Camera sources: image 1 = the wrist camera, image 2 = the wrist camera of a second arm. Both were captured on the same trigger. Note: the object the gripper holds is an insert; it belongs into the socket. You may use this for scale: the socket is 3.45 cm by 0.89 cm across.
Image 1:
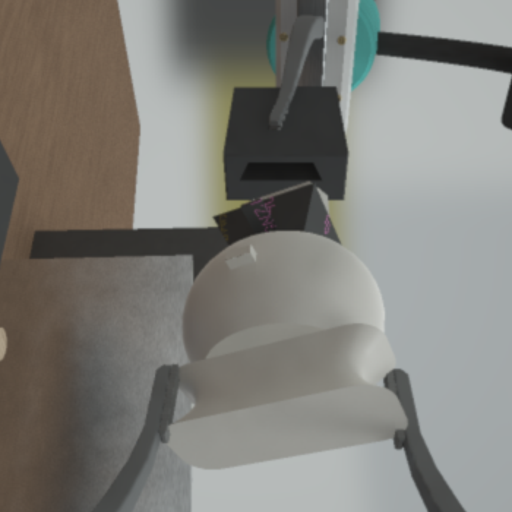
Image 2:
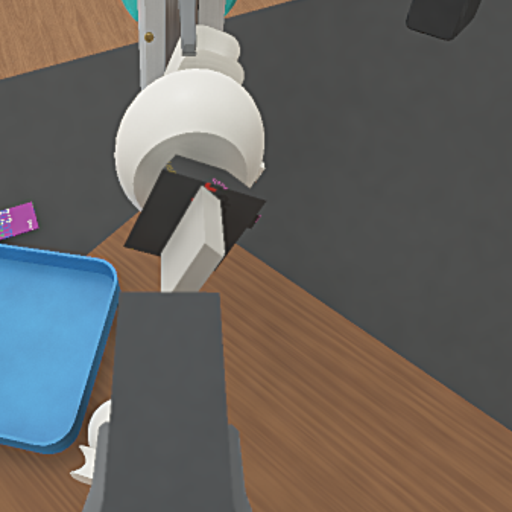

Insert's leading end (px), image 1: (281, 199)
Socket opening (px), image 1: (280, 171)
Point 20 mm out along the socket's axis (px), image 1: (280, 199)
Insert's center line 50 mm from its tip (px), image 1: (281, 296)
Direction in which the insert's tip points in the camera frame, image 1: [0.05, -0.65, 0.76]
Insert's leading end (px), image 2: (193, 279)
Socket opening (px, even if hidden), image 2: (181, 352)
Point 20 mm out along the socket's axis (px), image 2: (181, 293)
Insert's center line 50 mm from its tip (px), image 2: (188, 169)
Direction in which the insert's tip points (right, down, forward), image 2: [-0.04, 0.78, -0.62]
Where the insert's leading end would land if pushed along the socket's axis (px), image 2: (195, 351)
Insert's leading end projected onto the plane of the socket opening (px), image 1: (282, 164)
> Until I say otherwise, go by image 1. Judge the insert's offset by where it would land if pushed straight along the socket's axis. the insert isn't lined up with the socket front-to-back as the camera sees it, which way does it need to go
back, away from the camera
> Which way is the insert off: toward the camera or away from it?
Toward the camera, 3.6 mm.
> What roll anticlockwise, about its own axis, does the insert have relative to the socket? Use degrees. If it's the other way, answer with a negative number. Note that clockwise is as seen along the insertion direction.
22
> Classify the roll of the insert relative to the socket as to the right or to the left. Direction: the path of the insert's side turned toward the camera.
Left
